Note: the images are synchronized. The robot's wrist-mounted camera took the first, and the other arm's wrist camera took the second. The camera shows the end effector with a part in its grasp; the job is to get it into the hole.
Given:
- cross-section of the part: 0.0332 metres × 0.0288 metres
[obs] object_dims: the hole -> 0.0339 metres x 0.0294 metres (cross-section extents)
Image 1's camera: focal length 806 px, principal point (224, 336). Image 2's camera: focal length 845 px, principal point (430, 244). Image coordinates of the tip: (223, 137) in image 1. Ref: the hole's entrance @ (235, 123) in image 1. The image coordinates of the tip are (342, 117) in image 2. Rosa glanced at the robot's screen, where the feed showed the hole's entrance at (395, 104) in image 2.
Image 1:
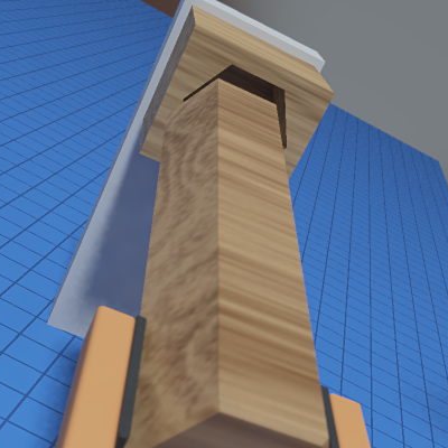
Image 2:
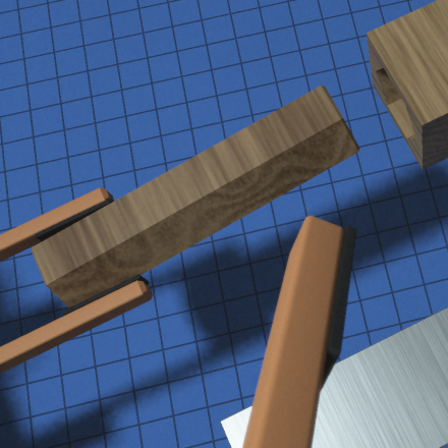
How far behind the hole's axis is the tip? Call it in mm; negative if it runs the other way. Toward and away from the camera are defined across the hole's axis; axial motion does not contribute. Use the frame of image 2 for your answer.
2.6
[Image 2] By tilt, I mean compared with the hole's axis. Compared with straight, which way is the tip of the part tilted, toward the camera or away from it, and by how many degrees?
Toward the camera, 7°
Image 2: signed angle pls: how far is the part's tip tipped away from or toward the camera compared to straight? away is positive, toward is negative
-7°
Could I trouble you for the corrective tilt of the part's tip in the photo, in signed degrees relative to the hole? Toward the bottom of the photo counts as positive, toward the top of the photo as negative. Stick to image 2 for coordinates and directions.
+4°
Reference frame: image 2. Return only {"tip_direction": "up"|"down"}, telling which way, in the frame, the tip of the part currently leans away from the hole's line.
{"tip_direction": "up"}
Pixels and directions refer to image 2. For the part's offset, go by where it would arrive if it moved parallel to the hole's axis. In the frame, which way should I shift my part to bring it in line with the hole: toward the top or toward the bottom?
bottom
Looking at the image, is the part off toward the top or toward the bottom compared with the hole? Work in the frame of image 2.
It's off toward the top of the image.
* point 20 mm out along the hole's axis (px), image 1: (241, 143)
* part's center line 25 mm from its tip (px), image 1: (224, 179)
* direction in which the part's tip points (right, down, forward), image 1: [-0.01, -0.60, 0.80]
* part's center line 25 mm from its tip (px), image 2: (286, 148)
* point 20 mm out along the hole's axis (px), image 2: (350, 126)
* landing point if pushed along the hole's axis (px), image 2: (389, 94)
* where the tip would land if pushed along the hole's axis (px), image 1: (219, 117)
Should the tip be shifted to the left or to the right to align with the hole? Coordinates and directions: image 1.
right
